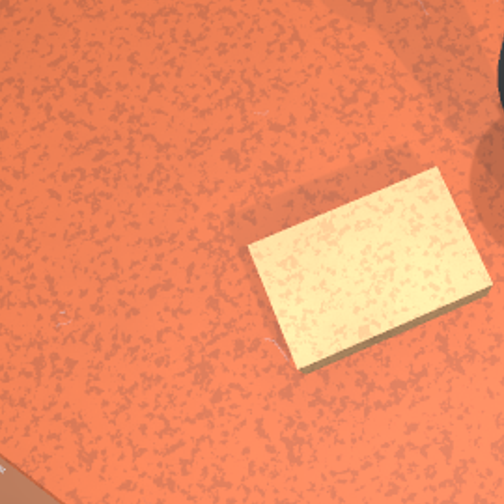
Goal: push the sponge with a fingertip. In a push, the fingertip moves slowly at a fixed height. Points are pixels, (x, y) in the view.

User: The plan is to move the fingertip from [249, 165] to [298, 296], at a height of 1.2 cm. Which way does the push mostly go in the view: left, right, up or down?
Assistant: down

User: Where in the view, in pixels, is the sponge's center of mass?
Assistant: [370, 271]

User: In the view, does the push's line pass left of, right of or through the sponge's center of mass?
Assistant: Left of it

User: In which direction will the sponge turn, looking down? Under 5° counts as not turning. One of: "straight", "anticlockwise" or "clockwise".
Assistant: anticlockwise
